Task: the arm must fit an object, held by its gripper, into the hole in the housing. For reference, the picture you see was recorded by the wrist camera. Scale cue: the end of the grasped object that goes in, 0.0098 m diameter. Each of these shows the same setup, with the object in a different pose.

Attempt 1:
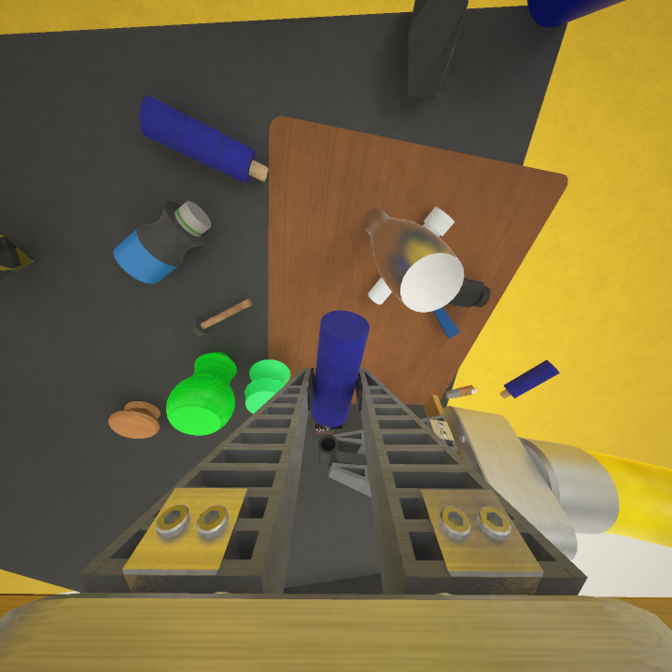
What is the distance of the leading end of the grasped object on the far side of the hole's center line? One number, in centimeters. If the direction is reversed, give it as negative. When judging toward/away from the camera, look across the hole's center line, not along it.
-0.19
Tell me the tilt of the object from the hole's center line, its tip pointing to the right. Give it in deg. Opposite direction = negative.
-6.6
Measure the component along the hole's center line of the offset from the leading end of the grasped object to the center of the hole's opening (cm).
2.80

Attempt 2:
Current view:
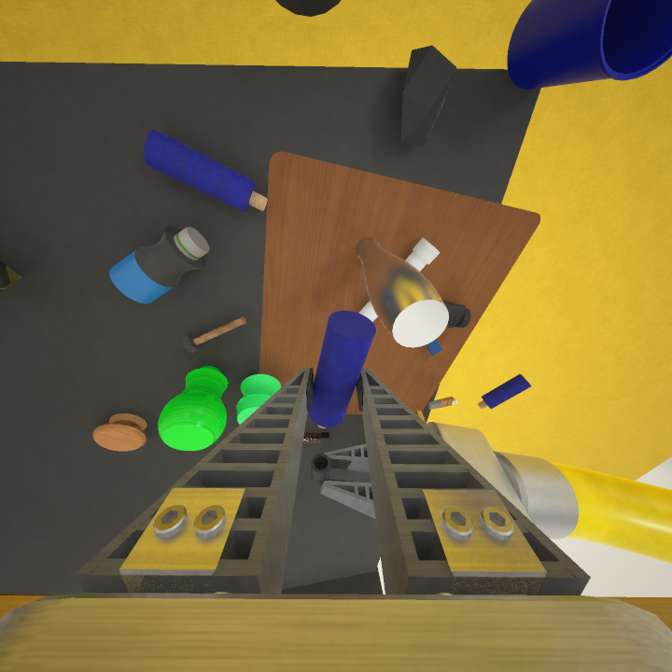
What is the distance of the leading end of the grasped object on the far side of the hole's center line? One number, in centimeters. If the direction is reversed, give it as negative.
0.00
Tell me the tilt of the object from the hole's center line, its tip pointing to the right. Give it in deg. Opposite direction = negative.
-8.5
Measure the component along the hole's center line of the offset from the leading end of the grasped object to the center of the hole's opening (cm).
4.94
